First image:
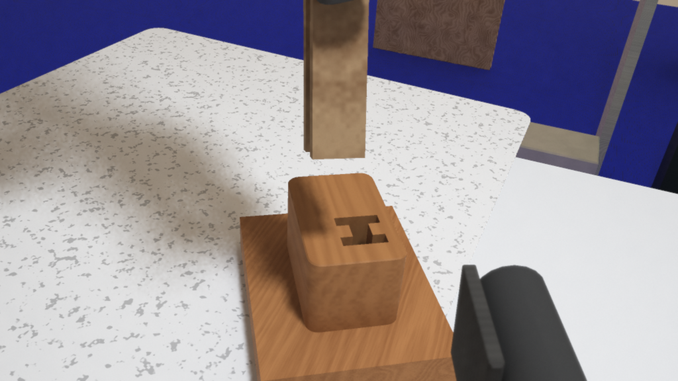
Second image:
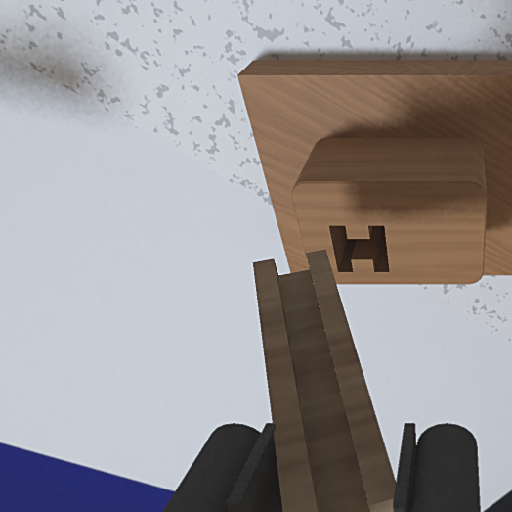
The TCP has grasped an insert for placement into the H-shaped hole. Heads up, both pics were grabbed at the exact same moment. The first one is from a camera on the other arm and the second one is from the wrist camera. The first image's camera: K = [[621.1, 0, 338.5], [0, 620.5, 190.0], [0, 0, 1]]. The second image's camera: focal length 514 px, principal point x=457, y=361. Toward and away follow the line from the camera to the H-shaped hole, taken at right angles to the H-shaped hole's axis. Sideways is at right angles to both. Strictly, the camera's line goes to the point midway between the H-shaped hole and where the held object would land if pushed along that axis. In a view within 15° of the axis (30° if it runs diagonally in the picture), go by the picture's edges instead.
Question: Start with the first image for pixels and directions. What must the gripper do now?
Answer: Swing the insert's tail end 4° right and 19° to the near side, pivoting on its tip. Move the insert 0.0123 m right and 0.0124 m to the far side. Then push it straight in.
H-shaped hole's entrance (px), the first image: x=360, y=229
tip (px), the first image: x=333, y=153
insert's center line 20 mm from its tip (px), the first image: x=334, y=95
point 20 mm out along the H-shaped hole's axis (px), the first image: x=364, y=187
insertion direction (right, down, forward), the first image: [-0.06, 0.83, 0.55]
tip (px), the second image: x=297, y=284
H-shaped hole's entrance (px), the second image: x=360, y=249
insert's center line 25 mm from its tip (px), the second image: x=311, y=348
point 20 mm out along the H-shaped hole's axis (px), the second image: x=351, y=284
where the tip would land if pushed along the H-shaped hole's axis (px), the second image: x=326, y=208
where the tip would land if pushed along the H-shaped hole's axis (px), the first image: x=327, y=246
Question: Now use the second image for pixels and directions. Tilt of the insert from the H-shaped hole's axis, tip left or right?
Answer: left
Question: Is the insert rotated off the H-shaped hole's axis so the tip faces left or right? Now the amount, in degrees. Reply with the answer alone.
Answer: 18° left
